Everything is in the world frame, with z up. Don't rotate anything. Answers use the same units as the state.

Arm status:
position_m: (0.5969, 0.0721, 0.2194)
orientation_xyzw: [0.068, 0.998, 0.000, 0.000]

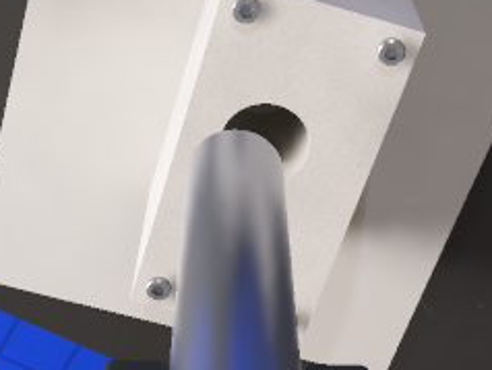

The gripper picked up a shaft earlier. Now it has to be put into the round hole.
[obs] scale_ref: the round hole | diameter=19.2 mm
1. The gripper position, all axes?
(0.5969, 0.0721, 0.2194)
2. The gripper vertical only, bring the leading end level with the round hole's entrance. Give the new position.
(0.5969, 0.0721, 0.1943)
